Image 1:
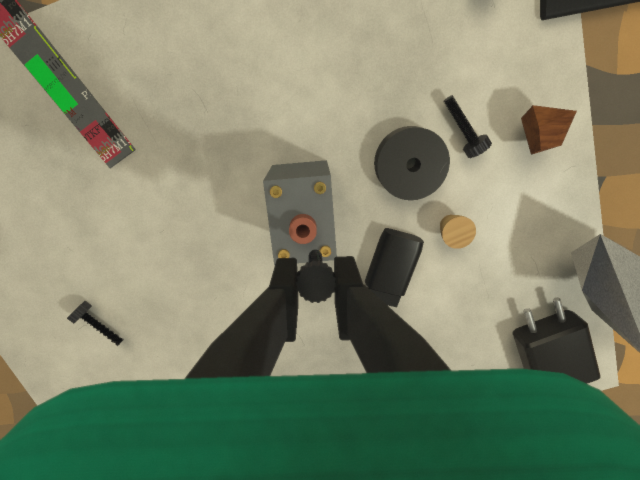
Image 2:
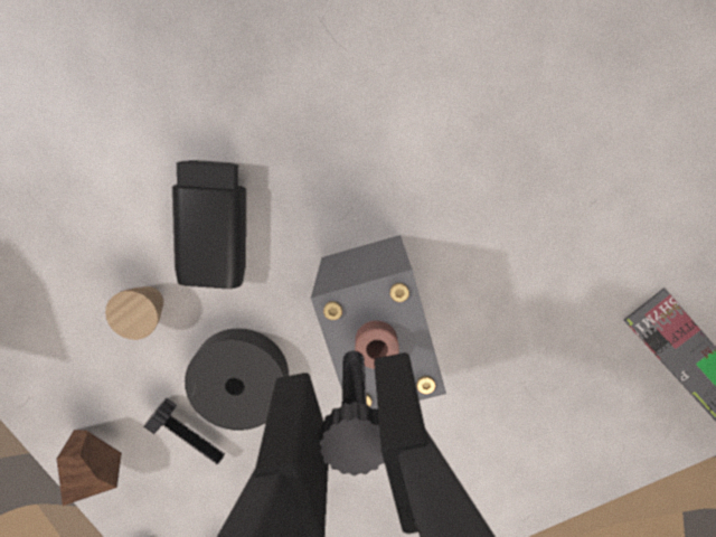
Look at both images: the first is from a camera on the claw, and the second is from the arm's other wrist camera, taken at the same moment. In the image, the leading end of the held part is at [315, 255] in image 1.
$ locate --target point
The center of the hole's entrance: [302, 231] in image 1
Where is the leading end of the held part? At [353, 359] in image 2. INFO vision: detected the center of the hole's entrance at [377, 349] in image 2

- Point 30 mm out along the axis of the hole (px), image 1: [301, 254]
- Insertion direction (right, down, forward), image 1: [-0.02, -0.34, 0.94]
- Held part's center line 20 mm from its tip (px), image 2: [354, 405]
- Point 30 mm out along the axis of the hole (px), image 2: [381, 403]
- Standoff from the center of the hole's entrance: 1.61 cm
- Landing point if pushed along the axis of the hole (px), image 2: [354, 334]
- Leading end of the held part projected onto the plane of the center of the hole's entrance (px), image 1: [314, 243]
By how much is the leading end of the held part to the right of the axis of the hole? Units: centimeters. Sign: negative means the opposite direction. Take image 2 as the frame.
-0.66
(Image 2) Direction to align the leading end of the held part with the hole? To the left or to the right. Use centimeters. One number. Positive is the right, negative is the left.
0.66
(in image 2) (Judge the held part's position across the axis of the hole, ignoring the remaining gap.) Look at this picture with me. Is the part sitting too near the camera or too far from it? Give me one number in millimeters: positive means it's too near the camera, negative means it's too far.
+4.9 mm
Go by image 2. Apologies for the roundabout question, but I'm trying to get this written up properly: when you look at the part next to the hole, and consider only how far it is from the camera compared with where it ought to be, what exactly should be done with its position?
Move it farther from the camera
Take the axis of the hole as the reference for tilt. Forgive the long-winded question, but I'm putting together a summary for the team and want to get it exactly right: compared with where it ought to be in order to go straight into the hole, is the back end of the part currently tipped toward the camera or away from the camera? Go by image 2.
Away
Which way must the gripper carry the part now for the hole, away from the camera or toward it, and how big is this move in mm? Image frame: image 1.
Toward the camera, 5.8 mm.
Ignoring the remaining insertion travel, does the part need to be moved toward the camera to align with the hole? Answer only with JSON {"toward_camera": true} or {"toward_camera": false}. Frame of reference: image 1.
{"toward_camera": true}
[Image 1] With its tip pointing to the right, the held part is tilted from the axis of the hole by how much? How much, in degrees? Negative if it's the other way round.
0
